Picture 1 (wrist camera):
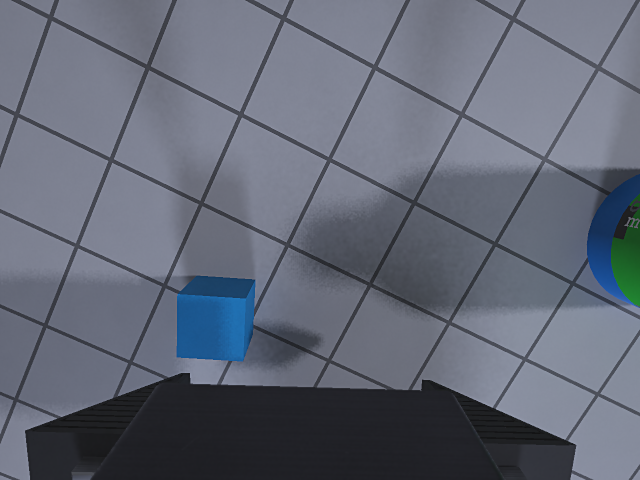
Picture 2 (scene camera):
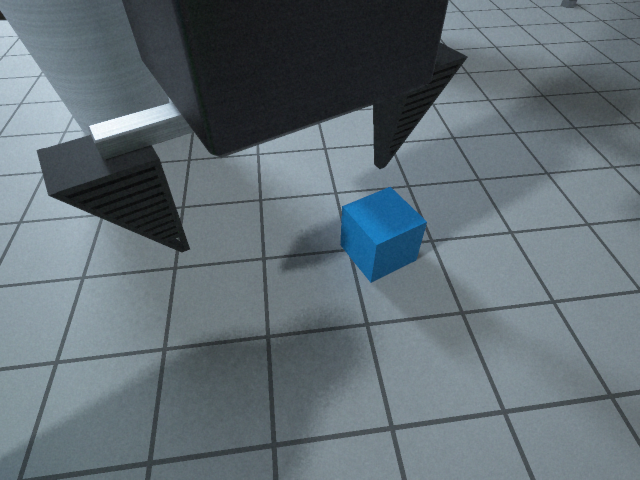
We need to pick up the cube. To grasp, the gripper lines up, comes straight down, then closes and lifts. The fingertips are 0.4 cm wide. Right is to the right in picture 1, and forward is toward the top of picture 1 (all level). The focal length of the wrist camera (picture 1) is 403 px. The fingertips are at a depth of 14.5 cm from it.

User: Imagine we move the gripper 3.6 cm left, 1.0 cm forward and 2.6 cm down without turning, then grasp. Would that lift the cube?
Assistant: Yes.

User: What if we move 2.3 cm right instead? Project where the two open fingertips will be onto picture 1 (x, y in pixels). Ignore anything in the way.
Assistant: (255, 377) and (485, 384)

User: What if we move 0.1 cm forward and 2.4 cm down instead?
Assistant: (207, 345) and (406, 351)

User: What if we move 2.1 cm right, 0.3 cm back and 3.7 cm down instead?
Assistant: (263, 341) and (447, 346)

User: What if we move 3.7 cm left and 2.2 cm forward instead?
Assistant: (78, 321) and (318, 329)

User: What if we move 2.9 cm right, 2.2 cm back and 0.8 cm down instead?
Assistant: (275, 418) and (488, 423)
